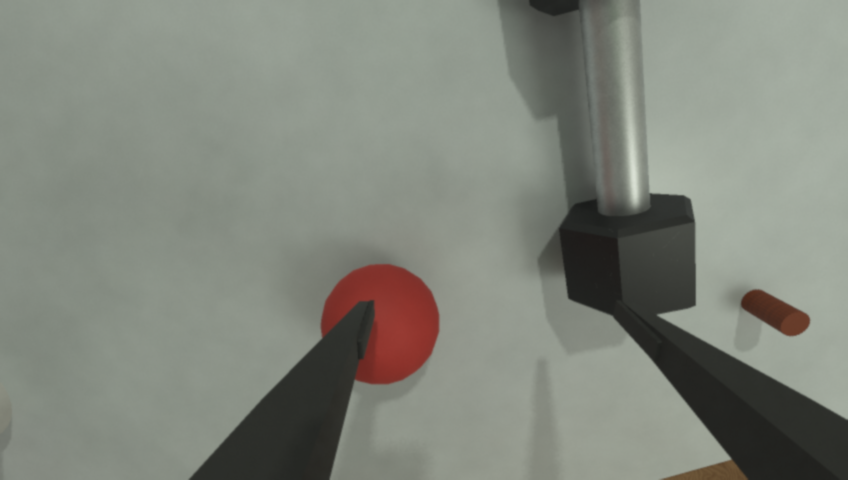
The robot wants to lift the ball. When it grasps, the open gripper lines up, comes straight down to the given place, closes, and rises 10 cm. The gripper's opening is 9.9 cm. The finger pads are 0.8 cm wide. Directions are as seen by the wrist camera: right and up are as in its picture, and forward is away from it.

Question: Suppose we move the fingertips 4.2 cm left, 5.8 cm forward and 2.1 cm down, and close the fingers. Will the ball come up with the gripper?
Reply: Yes

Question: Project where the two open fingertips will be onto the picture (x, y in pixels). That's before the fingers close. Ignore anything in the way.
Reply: (314, 325) and (487, 326)
